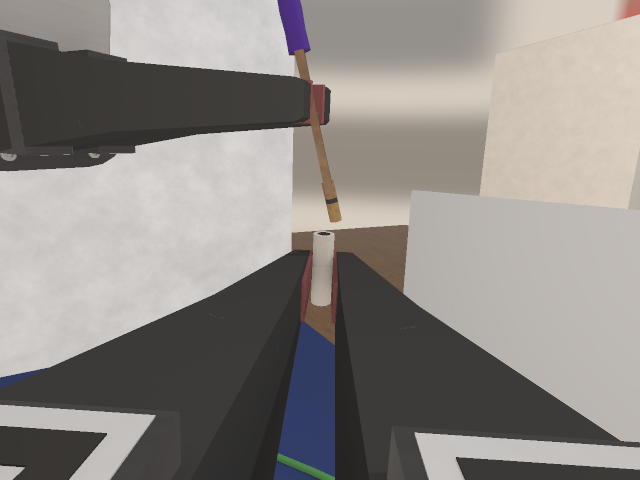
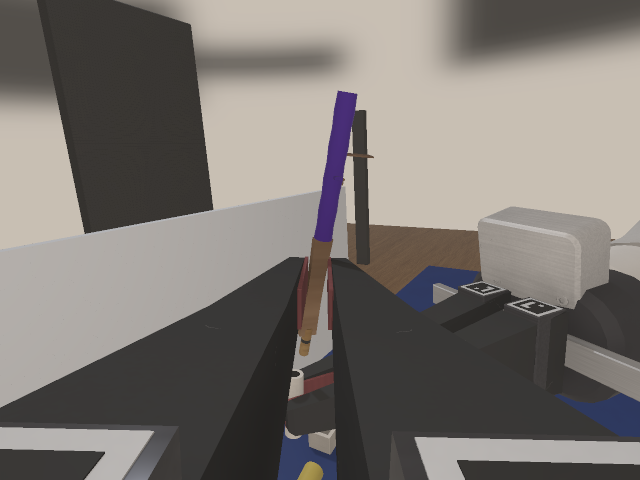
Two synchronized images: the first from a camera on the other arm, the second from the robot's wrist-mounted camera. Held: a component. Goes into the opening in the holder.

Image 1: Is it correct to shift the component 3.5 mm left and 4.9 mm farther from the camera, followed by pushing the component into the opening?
Not yet. Tilt the component's back end 15° right and 2° farther from the camera, pivoting on its tip. Then make that move, and guide it straight in.

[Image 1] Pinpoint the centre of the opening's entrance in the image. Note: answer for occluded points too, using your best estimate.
(324, 233)

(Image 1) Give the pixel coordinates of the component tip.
(335, 220)

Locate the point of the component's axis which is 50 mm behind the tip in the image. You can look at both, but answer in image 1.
(297, 40)

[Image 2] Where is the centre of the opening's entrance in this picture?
(294, 374)

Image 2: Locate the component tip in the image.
(303, 353)

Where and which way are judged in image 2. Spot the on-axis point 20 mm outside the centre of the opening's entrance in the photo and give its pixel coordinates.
(294, 321)

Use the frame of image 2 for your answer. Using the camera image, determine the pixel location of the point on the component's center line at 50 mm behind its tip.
(324, 230)

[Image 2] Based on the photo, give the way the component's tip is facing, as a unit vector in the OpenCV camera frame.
[-0.15, 0.91, 0.39]

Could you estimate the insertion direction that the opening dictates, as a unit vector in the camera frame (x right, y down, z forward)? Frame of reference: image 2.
[-0.02, 0.98, 0.18]

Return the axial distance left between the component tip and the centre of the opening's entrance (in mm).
5.6 mm

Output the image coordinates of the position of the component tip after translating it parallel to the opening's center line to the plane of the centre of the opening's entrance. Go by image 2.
(303, 366)

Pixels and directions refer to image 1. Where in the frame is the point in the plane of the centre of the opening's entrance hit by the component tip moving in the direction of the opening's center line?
(334, 238)

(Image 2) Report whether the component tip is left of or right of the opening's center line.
Right

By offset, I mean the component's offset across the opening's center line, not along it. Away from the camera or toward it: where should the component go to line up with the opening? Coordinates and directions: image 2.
Toward it

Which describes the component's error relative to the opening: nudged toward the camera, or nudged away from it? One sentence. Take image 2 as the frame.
It's nudged away from the camera.
